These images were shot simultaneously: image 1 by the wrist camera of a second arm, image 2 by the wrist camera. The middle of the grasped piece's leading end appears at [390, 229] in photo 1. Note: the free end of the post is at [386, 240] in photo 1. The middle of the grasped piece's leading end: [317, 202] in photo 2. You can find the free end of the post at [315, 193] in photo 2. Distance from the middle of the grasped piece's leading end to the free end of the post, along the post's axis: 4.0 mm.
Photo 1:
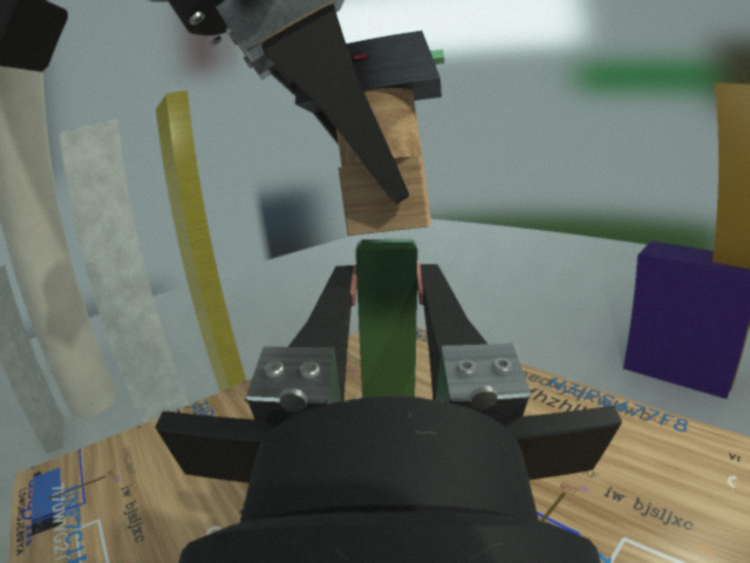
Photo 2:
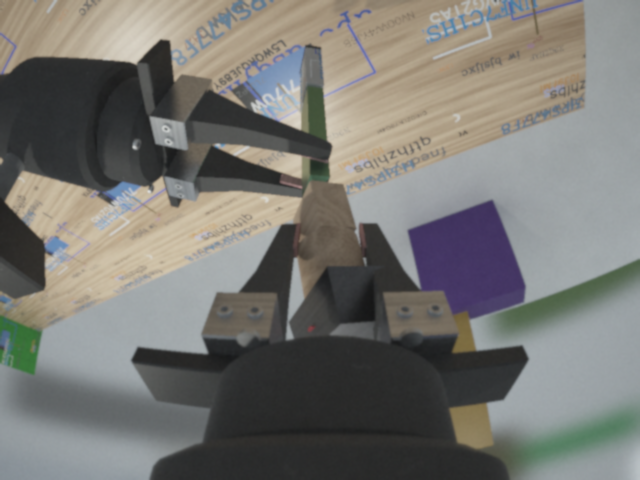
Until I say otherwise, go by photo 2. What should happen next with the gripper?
Swing the grasped piece's back end 8 degrees left and 5 degrees farther from the camera, pivoting on its leading end. Twist it 8 degrees counterclockwise, as seen from its back end. Shift the grasped piece 0.5 mm left and 1.8 mm closer to the camera. Then push it straight on.
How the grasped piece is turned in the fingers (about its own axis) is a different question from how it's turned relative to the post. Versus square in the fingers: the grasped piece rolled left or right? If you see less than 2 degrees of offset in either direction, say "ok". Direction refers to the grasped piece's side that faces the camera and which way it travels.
Right
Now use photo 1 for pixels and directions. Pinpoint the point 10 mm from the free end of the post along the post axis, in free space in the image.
[385, 213]
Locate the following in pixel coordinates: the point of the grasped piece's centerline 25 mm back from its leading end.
[381, 160]
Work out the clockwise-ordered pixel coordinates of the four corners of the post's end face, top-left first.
[361, 239], [410, 238], [411, 242], [361, 242]
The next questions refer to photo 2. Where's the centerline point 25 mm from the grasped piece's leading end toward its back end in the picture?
[327, 247]
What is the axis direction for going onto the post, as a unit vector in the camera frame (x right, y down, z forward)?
[-0.04, -0.88, 0.47]
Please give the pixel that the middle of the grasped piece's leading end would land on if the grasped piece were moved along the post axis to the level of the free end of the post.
[316, 195]
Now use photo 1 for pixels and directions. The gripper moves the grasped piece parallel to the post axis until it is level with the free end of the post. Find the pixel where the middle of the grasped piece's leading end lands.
[390, 240]
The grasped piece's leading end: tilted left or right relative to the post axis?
Right
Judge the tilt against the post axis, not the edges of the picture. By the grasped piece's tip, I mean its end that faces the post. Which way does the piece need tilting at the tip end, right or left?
Left
